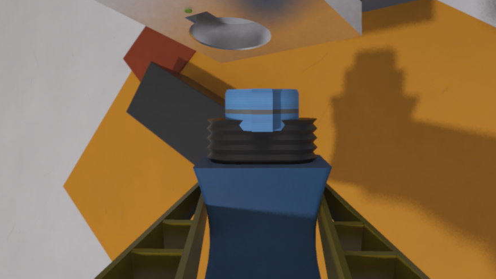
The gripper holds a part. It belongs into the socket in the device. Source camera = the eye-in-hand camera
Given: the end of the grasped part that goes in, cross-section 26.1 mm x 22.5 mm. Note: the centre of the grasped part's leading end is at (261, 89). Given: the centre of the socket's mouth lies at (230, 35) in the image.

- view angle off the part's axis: 89°
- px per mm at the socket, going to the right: 3.4
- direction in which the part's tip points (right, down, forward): [-0.01, -1.00, -0.06]

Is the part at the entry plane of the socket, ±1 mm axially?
no
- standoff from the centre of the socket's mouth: 14.6 mm
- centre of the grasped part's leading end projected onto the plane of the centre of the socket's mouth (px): (263, 44)
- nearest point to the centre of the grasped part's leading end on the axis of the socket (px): (227, 81)

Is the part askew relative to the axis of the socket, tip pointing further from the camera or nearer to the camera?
nearer

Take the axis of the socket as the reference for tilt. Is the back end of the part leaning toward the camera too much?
No

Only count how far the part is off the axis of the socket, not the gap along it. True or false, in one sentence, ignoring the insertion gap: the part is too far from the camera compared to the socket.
True, it is too far from the camera.

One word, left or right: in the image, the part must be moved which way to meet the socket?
left

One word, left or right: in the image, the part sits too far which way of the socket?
right

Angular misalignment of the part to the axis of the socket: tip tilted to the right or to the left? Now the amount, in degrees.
left, 3°

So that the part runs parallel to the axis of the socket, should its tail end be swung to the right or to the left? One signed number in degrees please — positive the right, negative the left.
-3

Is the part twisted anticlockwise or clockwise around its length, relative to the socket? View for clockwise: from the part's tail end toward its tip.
clockwise
